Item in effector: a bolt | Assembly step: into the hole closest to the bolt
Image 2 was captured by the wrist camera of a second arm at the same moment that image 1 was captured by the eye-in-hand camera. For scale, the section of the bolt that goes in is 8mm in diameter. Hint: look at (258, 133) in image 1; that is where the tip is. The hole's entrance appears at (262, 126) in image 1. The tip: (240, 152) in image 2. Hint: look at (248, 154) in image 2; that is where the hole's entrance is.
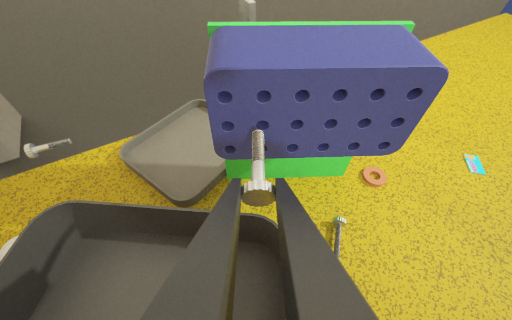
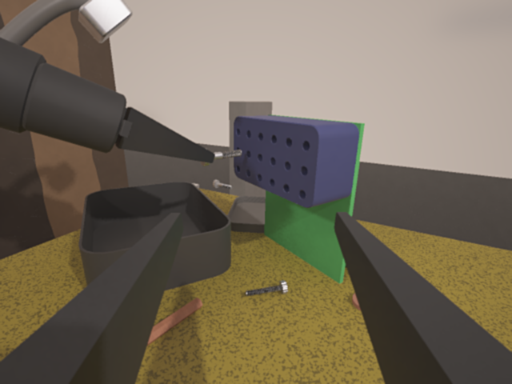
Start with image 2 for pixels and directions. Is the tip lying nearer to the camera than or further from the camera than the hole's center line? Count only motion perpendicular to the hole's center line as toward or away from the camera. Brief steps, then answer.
Image 2: tip at (240, 152), hole at (248, 154)
Image 1: tip at (258, 133), hole at (262, 126)
Let g be the gap along the axis, d the offset away from image 2's camera, and s the offset downward in image 2
s ≈ -2.7 mm
In image 2 it looks 9.5 mm out along the axis: 0.84 g + 0.54 d = 9.5
In image 1 it looks -3.3 mm across the axis (right is positive): -0.99 d + 0.12 s = -3.3
Solving: g = 9.4 mm, d = 3.0 mm
Final answer: further

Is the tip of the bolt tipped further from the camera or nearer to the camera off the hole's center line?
nearer

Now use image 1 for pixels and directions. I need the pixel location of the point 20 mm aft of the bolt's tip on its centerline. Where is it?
(258, 157)

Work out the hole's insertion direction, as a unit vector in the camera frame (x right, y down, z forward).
[-0.05, -0.77, 0.64]

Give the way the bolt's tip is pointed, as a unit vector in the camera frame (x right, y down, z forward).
[0.00, -0.78, 0.62]

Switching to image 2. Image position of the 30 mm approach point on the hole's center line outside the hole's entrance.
(226, 156)

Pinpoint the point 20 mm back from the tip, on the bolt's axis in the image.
(225, 154)

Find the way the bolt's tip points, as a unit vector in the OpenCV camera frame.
[0.85, -0.18, 0.50]

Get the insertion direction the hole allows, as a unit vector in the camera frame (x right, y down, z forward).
[0.82, -0.17, 0.55]

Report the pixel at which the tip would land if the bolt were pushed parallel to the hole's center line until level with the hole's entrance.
(246, 152)

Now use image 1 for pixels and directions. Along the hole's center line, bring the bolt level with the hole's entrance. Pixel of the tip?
(257, 124)
